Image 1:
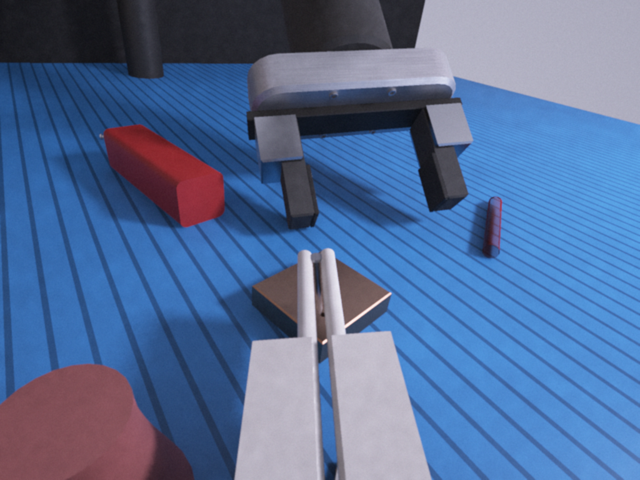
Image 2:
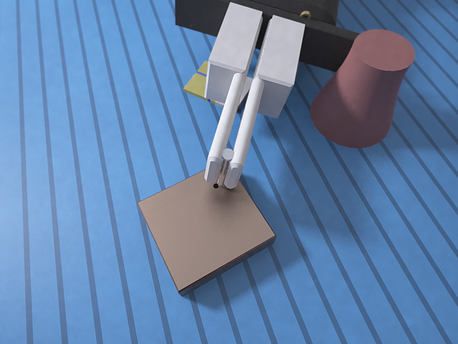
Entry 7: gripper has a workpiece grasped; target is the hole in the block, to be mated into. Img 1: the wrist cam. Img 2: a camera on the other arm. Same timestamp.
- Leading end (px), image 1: (320, 314)
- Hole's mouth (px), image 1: (323, 314)
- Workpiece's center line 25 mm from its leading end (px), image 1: (316, 261)
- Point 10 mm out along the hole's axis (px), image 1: (326, 294)
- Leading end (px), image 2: (219, 186)
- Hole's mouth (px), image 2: (216, 185)
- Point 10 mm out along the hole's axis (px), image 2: (214, 174)
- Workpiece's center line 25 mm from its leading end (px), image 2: (227, 157)
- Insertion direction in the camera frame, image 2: [0.00, 0.48, 0.88]
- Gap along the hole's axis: 0.2 mm
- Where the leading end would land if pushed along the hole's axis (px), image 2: (219, 186)
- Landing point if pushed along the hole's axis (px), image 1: (320, 314)
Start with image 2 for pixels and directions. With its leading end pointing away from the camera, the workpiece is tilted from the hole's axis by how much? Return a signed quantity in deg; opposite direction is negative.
2.9
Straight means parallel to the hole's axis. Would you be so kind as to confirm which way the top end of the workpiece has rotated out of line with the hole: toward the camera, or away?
Toward
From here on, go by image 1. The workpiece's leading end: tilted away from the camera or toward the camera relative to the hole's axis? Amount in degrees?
Away, 1.4 deg
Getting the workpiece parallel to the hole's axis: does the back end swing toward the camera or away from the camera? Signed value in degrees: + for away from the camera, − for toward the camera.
1.4
